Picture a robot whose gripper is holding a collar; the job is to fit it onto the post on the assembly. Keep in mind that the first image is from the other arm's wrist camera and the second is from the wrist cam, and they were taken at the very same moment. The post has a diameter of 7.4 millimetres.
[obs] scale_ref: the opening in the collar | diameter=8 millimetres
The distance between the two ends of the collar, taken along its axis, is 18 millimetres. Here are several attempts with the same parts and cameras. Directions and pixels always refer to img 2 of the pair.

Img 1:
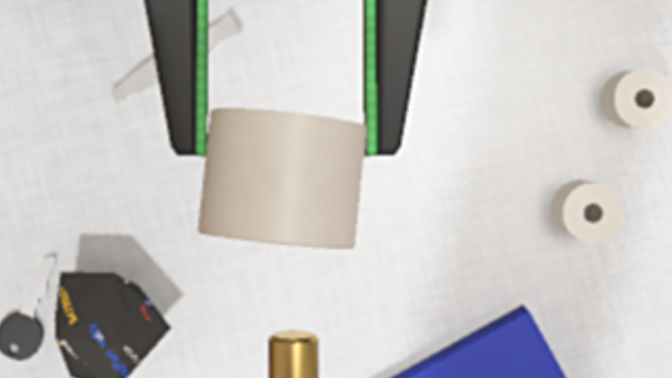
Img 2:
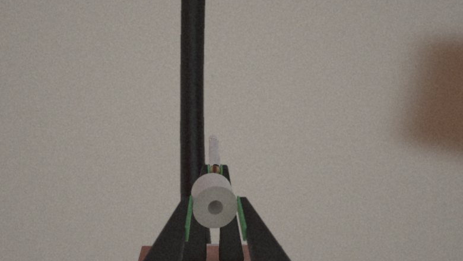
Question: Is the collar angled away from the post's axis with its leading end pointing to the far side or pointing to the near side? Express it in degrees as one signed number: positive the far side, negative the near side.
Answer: 3
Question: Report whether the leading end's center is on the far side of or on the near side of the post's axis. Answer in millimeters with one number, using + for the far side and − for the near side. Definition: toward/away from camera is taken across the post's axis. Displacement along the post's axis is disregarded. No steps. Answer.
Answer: -3
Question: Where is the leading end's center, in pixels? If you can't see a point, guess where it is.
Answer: x=211, y=192
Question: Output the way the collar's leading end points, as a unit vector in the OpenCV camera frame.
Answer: [-0.14, -0.17, 0.98]

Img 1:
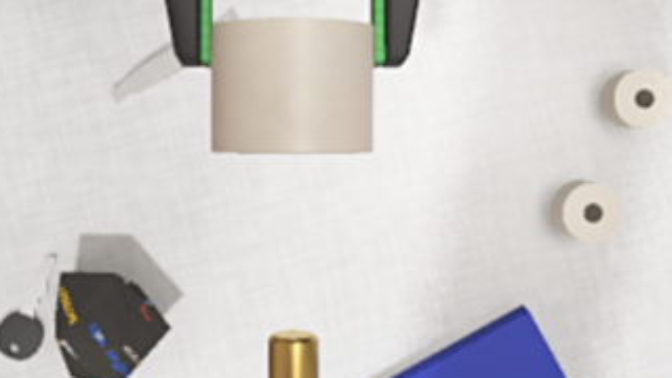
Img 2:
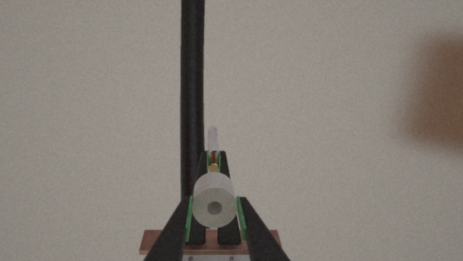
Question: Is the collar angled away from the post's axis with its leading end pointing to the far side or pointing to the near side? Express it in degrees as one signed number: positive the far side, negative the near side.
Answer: 0
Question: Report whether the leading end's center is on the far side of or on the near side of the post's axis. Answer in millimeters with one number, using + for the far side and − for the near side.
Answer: 1
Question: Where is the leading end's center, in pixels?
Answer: x=214, y=190
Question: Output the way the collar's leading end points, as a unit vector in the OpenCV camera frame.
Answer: [-0.03, -0.25, 0.97]

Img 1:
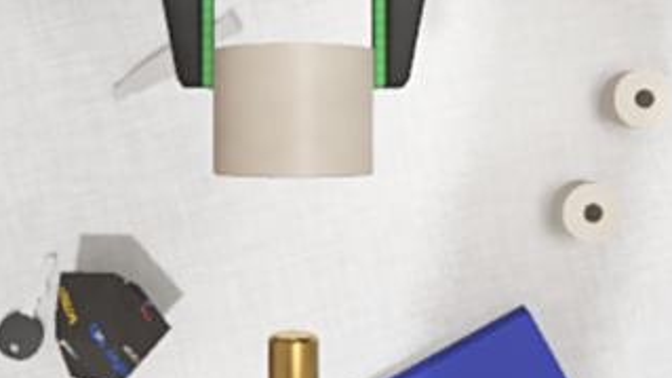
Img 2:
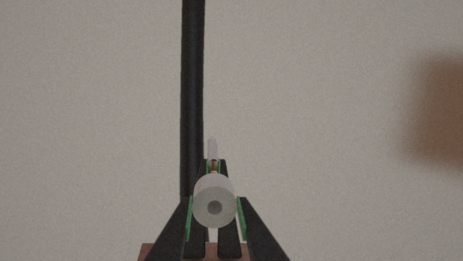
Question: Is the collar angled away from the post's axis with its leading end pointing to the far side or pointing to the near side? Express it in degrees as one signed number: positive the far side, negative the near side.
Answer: 0
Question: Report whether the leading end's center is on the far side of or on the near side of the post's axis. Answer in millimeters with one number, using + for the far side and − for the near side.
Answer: 0
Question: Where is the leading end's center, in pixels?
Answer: x=214, y=191
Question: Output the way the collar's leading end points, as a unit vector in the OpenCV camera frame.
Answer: [-0.03, -0.18, 0.98]

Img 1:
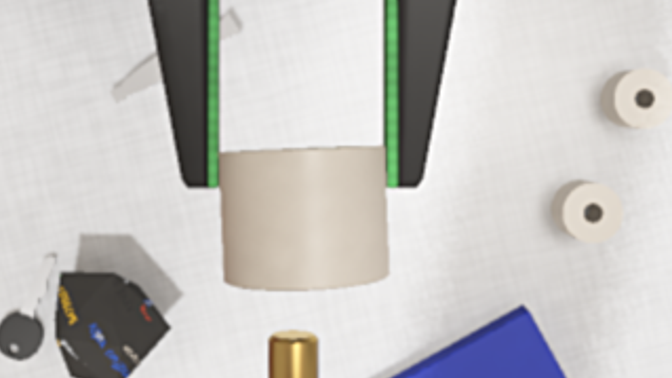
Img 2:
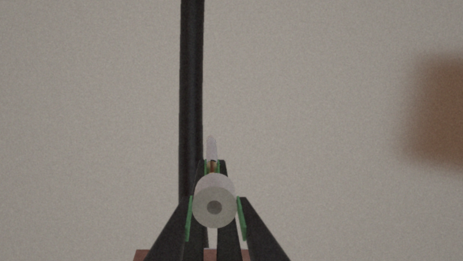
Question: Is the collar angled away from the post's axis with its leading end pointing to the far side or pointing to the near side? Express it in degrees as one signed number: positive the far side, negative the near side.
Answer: 0
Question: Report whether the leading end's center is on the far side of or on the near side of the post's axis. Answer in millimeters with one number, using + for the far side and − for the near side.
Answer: 5
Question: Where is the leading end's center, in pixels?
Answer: x=215, y=191
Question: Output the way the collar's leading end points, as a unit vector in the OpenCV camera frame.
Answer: [0.01, -0.18, 0.98]

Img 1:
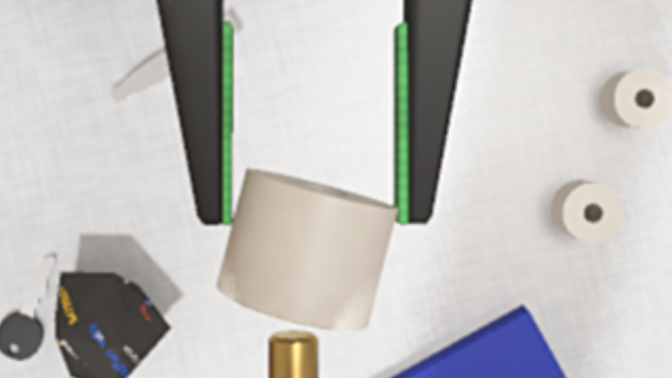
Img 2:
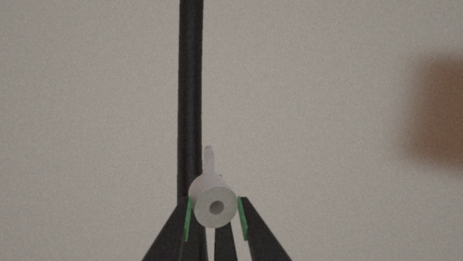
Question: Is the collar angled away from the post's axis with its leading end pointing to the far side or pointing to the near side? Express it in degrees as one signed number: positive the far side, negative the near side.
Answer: -2
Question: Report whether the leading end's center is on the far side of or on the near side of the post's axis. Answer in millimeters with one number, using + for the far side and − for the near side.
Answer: -4
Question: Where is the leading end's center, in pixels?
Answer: x=208, y=191
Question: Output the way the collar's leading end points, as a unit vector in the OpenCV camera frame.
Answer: [-0.28, -0.20, 0.94]

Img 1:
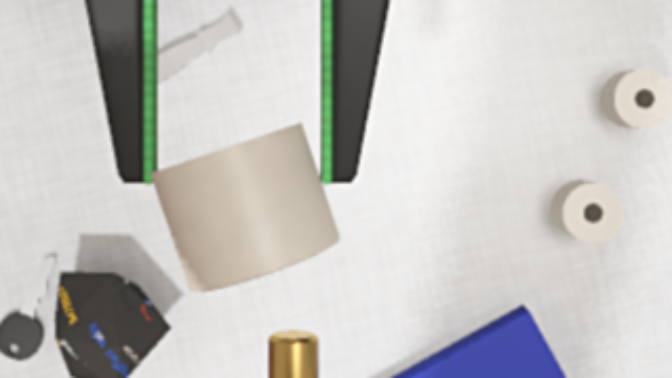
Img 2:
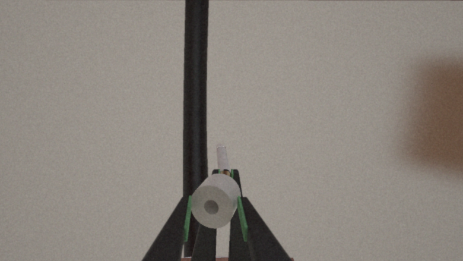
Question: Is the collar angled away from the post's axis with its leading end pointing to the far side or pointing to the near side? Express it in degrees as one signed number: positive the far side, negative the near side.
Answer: 3
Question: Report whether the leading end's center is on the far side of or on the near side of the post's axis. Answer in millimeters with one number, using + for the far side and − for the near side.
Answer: -2
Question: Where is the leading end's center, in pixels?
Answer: x=221, y=192
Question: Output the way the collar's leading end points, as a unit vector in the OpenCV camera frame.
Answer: [0.29, -0.15, 0.95]
